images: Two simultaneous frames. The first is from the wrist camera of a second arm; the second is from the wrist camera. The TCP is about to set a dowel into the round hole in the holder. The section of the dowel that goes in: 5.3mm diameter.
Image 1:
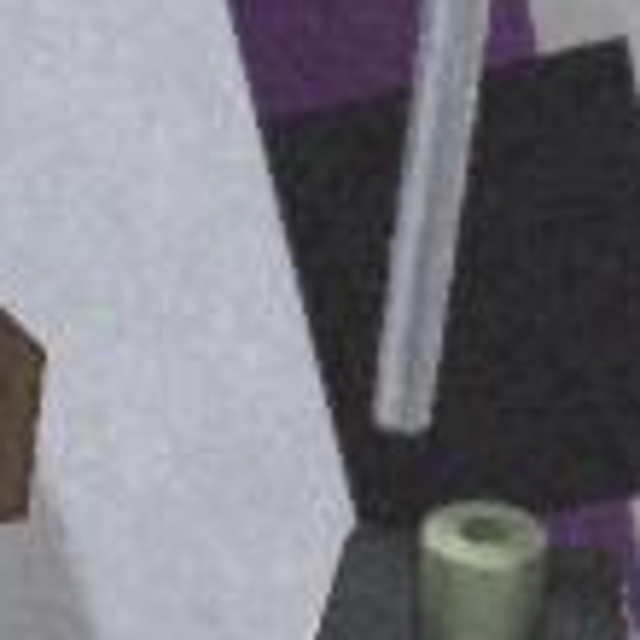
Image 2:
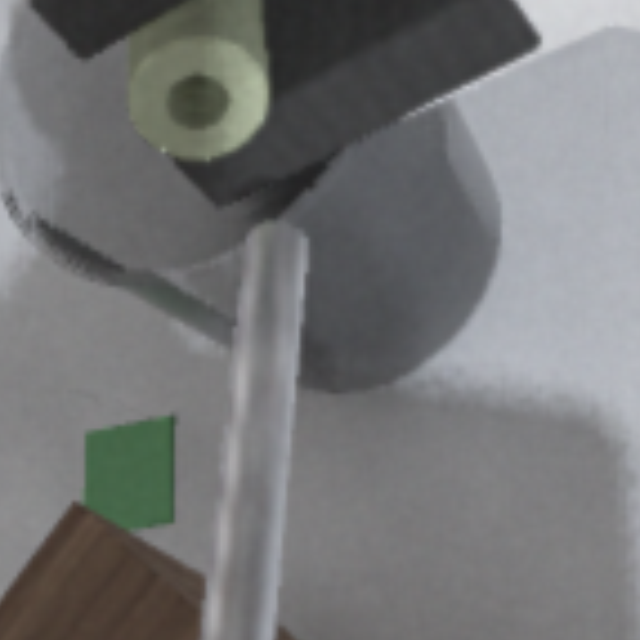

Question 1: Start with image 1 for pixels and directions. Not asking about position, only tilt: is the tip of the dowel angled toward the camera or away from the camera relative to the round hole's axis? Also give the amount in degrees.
toward, 5 degrees
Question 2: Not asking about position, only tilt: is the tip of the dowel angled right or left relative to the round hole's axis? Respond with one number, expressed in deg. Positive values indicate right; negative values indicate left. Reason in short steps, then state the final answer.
Tip at (399, 427)
30 mm back along its center line: (443, 98)
If it were straight, that would be at (414, 102)
The difference has a component of 28.5 px right
At about 12.05 px/mm, that's 28.5 / 12.05 = 2.4 mm
Its rear end leans asin(2.4 / 30) = 5° that way, so its tip points left
Answer: -5
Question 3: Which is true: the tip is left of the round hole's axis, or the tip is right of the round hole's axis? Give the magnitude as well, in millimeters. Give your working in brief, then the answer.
Tip at (399, 427), round hole at (484, 530)
Gap along the axis ≈ 11.2 mm
Pushed straight in, it lands at (394, 531)
Its miss has a component of 90.2 px left
Scale that way ≈ 10.29 px/mm
Offset = 90.2 / 10.29 = 8.8 mm
Answer: left, 8.8 mm
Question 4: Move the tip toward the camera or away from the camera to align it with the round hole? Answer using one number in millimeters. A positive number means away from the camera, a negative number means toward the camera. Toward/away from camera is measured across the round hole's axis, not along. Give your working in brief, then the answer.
Image 1: tip at (399, 427), round hole at (484, 530)
Image 2: tip at (277, 240), round hole at (197, 102)
Let g be the gap along the axis, d the offset away from image 1's camera, and s the offset to the right in image 1
s ≈ -8.8 mm
In image 1 it looks 8.9 mm out along the axis: 0.86 g + 0.5 d + 0.02 s = 8.9
In image 2 it looks 6.3 mm across the axis (right is positive): -0.8 d - 0.6 s = 6.3
Solving: g = 11.3 mm, d = -1.3 mm
Answer: 1.3
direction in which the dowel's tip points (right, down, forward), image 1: [-0.18, 0.86, 0.48]
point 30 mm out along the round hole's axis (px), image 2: (207, 336)
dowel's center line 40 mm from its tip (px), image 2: (242, 586)
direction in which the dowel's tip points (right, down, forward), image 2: [0.11, -0.81, 0.58]
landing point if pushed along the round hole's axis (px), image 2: (271, 158)
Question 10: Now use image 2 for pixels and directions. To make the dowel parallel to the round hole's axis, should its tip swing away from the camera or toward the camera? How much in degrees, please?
toward, 1 degree
